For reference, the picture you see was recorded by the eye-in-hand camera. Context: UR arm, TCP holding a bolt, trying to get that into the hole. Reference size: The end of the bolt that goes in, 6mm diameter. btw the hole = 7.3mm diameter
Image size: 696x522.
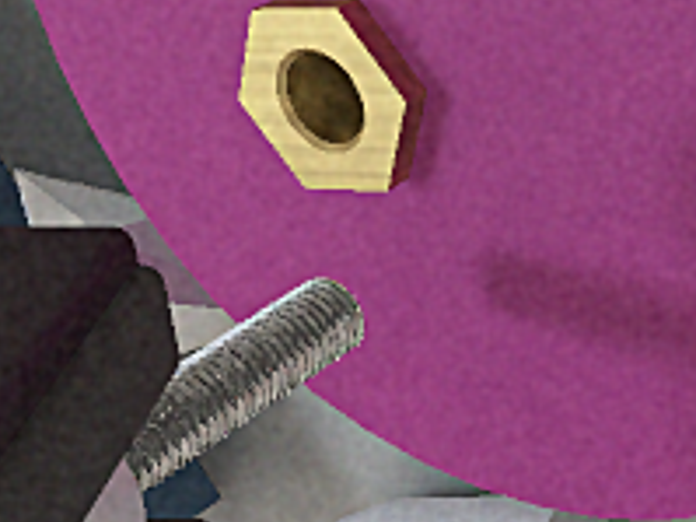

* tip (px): (333, 312)
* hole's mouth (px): (320, 101)
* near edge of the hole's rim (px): (348, 82)
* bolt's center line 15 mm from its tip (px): (199, 401)
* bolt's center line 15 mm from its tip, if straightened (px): (193, 404)
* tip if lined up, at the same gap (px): (254, 136)
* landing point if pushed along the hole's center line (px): (394, 272)
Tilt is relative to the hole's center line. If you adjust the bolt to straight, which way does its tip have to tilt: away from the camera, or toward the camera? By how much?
Toward the camera, 3 degrees
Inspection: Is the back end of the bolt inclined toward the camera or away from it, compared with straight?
The back end is inclined 3° toward the camera.
